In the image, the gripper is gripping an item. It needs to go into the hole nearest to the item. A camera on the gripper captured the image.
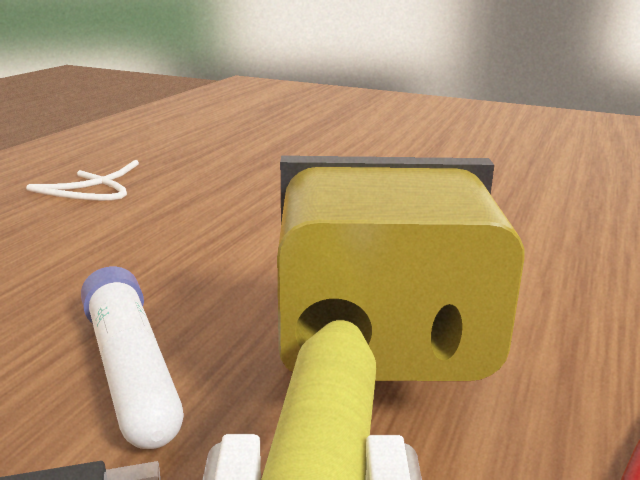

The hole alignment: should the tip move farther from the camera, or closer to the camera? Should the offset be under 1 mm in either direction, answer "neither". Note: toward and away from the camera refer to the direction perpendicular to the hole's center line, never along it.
neither

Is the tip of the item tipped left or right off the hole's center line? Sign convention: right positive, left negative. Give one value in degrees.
8
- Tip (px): (341, 338)
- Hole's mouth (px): (333, 331)
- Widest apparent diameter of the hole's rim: 77 px
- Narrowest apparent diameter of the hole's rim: 65 px
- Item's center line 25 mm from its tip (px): (330, 393)
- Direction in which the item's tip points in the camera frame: [0.13, -0.41, 0.90]
